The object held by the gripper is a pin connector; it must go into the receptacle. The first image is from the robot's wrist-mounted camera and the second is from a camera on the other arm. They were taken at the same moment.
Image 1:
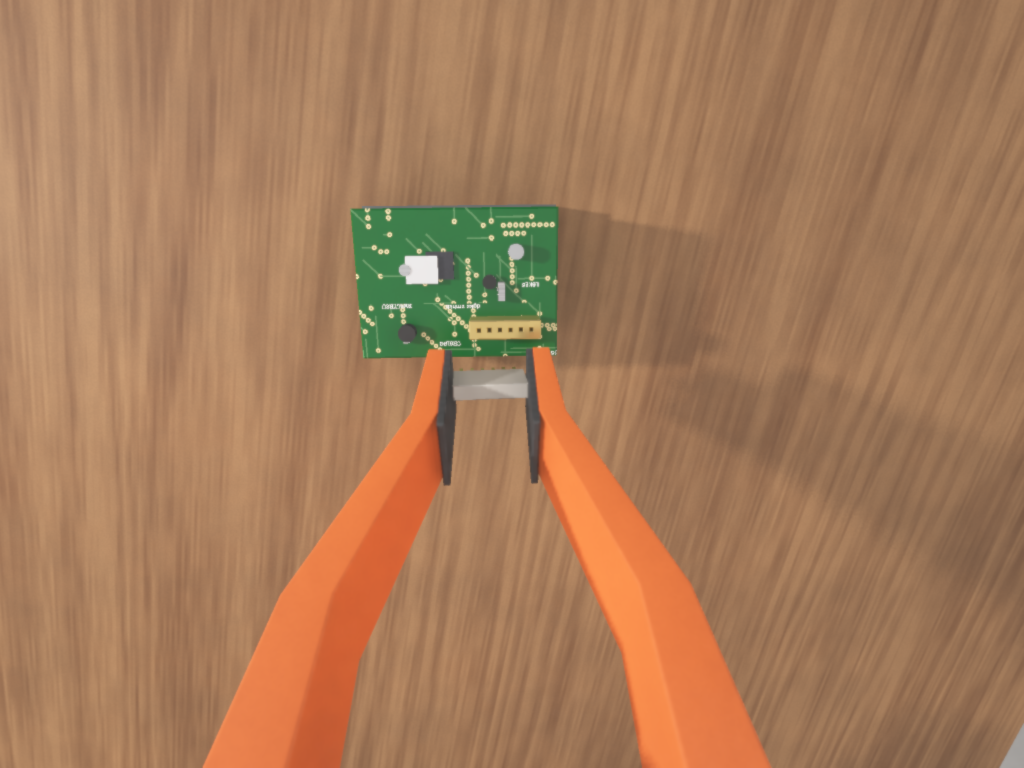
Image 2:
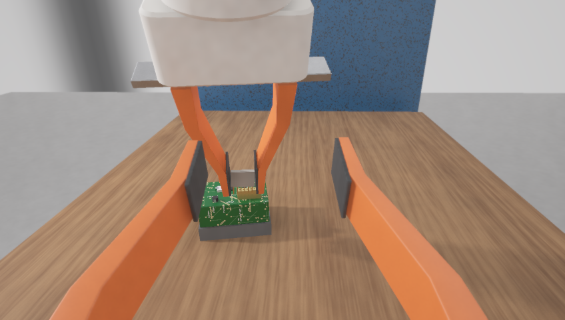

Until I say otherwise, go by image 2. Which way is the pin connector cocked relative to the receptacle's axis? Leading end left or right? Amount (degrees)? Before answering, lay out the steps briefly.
Leading end at (242, 193)
20 mm back along its center line: (242, 175)
If it were straight, that would be at (241, 174)
The difference has a component of 1.2 px right
At about 1.09 px/mm, that's 1.2 / 1.09 = 1.1 mm
Its back end leans asin(1.1 / 20) = 3° that way, so its leading end points left
Answer: left, 3°
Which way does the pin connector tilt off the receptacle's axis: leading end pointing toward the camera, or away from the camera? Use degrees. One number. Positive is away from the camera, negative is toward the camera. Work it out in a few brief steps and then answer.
If it were straight, the pin connector would be seen about 60° from end-on
It's seen about 58° from end-on
Its back end leans 60 - 58 = 2° toward the camera, so its leading end points away from the camera
Answer: +2
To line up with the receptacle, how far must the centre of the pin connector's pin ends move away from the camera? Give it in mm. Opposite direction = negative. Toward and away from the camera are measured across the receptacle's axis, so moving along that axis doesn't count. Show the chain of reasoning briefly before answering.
Leading end at (242, 193), receptacle at (249, 189)
Gap along the axis ≈ 2.6 mm
Pushed straight in, it lands at (243, 195)
Its miss has a component of 6.5 px toward the camera
Scale that way ≈ 0.51 px/mm
Offset = 6.5 / 0.51 = 12.7 mm
Answer: +12.7
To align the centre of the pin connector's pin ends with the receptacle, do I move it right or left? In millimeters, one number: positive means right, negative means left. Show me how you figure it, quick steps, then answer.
Leading end at (242, 193), receptacle at (249, 189)
Gap along the axis ≈ 2.6 mm
Pushed straight in, it lands at (243, 195)
Its miss has a component of 6.4 px left
Scale that way ≈ 1.03 px/mm
Offset = 6.4 / 1.03 = 6.2 mm
Answer: +6.2
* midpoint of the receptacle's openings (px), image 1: (505, 330)
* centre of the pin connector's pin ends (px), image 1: (487, 369)
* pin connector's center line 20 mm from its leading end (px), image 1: (490, 387)
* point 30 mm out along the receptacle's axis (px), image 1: (506, 349)
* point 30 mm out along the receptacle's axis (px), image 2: (247, 161)
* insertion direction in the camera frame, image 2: [0.01, 0.91, 0.41]
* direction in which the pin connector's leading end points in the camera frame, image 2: [-0.04, 0.90, 0.43]
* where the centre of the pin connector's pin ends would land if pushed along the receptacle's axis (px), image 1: (487, 367)
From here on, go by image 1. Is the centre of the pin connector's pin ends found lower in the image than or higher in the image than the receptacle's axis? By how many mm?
lower, 12.8 mm
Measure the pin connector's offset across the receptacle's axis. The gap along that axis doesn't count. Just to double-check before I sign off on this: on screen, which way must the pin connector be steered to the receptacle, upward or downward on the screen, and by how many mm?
Upward, 12.8 mm
